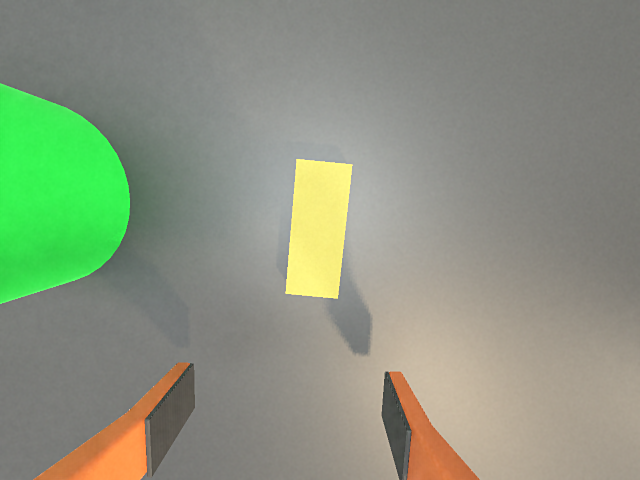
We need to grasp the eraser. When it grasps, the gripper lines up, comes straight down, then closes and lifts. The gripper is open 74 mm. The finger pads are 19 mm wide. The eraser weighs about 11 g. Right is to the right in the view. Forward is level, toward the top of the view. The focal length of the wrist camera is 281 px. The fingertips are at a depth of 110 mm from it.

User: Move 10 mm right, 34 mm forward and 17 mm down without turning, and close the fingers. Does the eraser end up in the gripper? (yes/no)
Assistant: yes

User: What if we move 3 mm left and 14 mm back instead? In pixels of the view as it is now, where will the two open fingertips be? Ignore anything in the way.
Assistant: (189, 418) and (374, 425)

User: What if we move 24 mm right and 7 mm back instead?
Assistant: (256, 402) and (443, 410)

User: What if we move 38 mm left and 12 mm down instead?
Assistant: (119, 367) and (288, 374)

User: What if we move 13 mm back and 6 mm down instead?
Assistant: (203, 403) and (378, 411)
